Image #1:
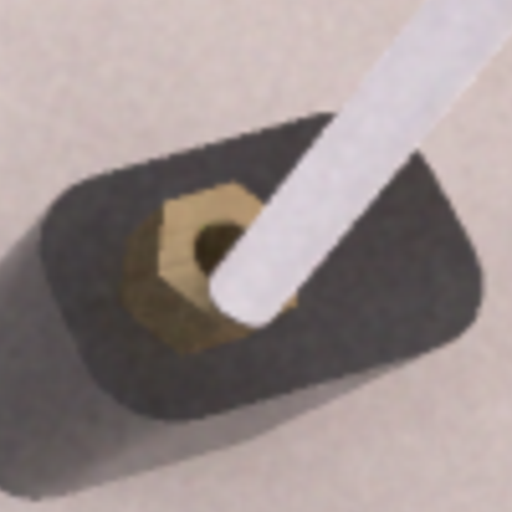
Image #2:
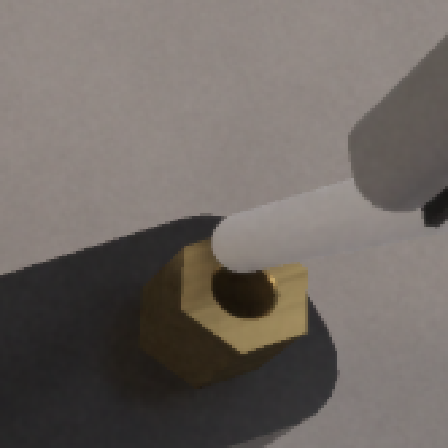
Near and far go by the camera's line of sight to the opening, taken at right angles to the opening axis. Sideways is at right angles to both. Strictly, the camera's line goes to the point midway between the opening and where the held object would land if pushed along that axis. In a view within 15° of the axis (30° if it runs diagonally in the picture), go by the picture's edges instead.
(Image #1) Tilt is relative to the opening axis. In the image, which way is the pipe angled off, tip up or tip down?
Tip down
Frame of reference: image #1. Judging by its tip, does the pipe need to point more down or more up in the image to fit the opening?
up
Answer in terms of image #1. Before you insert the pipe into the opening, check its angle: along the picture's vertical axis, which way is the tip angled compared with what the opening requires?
Down
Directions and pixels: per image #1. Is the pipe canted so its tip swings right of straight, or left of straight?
Left
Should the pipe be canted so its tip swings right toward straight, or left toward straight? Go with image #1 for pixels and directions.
Right
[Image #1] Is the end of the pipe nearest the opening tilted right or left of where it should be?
left
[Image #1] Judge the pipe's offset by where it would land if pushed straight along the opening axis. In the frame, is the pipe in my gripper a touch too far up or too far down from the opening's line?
down
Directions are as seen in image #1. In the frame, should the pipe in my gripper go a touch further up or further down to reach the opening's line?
up
